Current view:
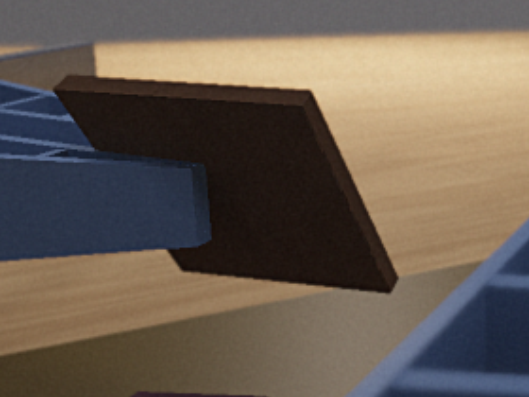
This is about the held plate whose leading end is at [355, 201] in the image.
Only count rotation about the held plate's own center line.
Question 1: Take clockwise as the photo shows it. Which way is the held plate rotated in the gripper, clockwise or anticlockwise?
Anticlockwise

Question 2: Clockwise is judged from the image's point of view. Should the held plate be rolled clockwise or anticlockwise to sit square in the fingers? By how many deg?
Clockwise, 30°

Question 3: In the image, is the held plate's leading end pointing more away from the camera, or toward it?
Toward

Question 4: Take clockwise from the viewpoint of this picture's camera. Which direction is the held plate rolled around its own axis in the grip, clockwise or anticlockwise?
Anticlockwise
